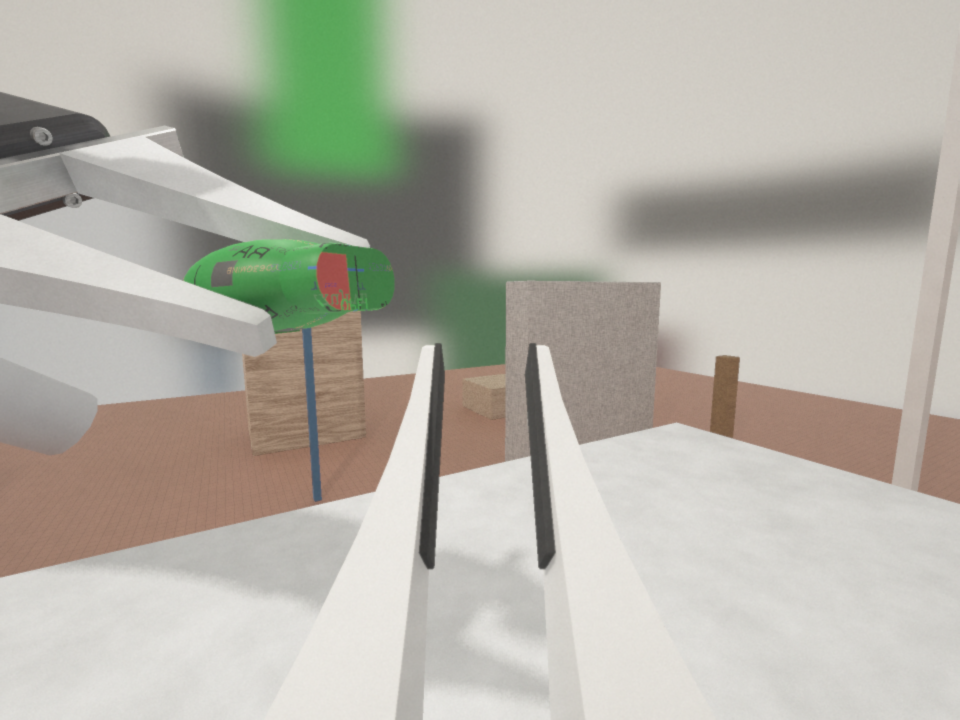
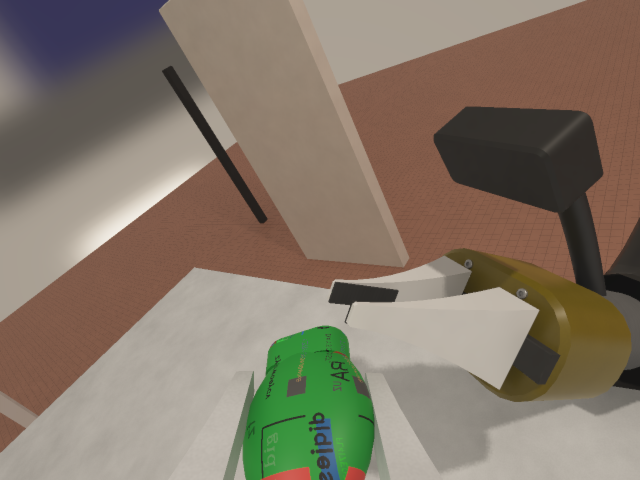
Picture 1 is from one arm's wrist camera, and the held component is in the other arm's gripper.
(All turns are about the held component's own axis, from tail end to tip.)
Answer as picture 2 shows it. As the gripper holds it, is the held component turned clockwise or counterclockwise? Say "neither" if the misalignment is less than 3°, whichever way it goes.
counterclockwise

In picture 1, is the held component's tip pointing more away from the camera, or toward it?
toward

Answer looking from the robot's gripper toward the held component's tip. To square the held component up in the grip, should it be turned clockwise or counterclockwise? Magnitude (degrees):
clockwise, 27°
